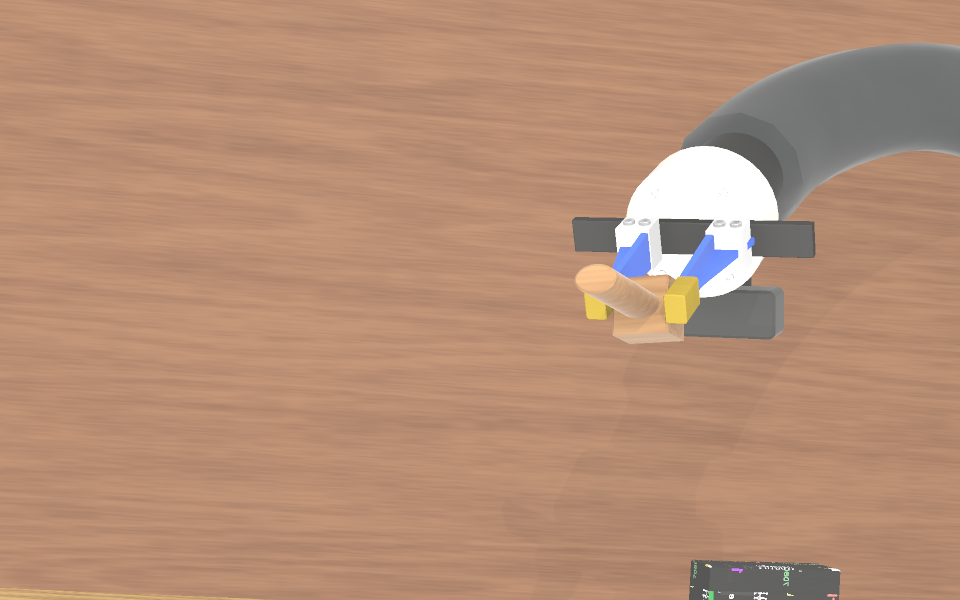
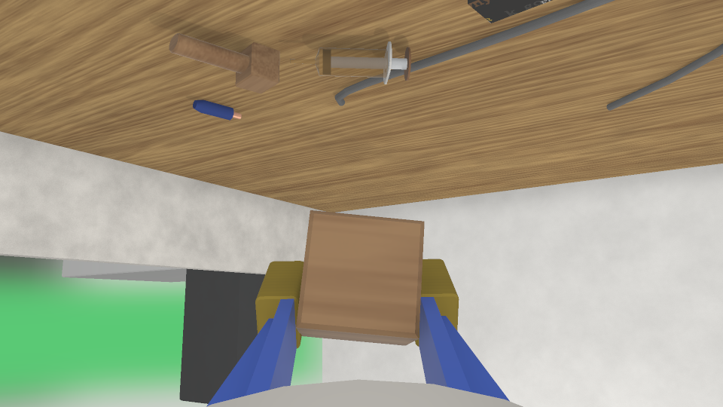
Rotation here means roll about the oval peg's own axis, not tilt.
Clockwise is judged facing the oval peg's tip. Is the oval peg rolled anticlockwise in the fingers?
Yes

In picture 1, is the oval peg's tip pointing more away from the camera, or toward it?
Toward

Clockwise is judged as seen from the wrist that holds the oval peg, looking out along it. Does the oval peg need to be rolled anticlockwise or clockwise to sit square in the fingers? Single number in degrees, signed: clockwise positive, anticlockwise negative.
-6
